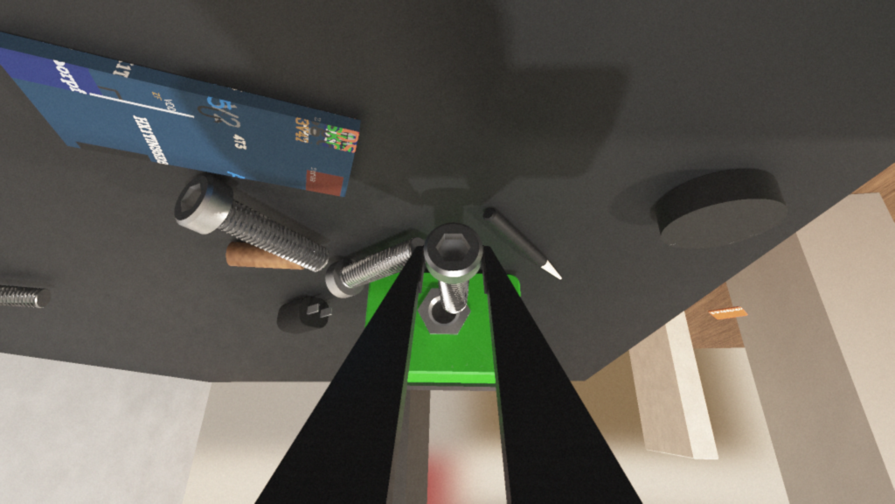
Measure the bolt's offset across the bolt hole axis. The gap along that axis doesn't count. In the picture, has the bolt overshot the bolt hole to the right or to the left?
It has overshot to the right.
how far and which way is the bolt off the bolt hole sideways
5.6 mm right
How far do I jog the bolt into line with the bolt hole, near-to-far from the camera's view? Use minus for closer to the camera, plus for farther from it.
+1.4 mm
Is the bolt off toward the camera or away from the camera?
toward the camera
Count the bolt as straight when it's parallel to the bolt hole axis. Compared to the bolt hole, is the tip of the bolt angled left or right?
Right.
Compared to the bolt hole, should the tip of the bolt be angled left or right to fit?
Left.
